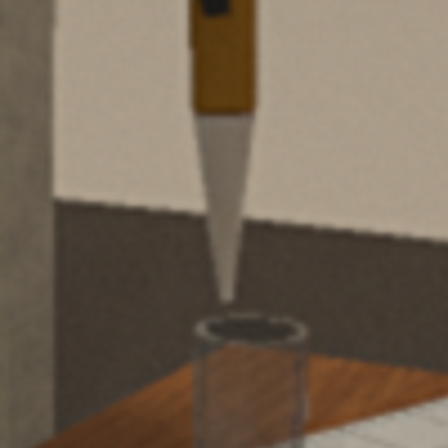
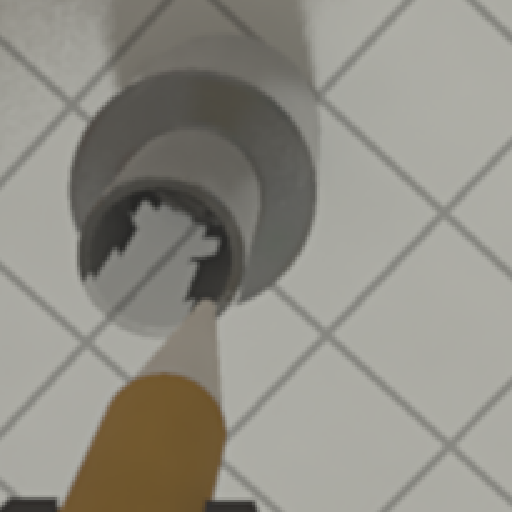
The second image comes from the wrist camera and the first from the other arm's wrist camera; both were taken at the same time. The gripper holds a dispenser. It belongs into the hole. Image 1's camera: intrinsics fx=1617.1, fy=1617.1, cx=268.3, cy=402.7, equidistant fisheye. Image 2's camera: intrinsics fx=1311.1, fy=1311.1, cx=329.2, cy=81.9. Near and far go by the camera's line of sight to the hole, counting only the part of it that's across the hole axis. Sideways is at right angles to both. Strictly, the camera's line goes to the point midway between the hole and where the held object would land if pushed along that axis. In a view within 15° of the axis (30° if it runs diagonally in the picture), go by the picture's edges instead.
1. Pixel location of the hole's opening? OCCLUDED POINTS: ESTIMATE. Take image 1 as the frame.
[251, 329]

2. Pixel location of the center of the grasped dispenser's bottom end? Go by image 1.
[225, 300]

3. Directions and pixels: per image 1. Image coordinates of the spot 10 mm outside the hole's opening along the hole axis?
[253, 276]

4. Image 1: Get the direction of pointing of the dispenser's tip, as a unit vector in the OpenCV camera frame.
[0.01, 0.96, 0.27]

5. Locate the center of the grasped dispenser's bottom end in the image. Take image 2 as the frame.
[206, 308]

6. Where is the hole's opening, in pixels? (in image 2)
[160, 257]

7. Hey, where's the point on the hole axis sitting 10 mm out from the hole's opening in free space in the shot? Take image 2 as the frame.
[149, 280]

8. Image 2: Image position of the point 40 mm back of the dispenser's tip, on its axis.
[155, 458]

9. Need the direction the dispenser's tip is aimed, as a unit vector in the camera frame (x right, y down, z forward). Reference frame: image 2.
[0.02, -0.17, 0.99]

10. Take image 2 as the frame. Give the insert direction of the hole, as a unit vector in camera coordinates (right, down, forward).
[0.00, -0.13, 0.99]

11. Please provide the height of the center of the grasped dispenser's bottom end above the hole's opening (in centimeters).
0.68 cm

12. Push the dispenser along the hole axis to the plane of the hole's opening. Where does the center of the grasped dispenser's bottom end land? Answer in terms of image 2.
[211, 292]

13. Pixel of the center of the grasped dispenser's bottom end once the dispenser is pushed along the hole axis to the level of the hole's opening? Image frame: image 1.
[224, 336]

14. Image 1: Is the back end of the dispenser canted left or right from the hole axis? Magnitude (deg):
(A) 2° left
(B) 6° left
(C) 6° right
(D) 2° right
A

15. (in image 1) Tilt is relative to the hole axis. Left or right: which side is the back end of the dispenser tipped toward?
Left

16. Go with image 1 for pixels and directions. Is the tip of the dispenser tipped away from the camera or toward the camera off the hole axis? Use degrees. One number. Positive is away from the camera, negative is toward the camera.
-1

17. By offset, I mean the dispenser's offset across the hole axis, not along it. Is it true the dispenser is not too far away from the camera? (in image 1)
Yes

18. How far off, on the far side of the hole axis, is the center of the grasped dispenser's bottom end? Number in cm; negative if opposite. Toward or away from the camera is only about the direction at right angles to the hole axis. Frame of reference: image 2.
0.18

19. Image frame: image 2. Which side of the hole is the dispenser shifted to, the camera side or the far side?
The far side, 1.8 mm.

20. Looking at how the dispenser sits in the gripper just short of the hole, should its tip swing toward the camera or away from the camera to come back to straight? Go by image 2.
Its tip should swing 3° away from the camera.

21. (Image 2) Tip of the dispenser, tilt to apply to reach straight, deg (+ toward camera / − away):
-3°
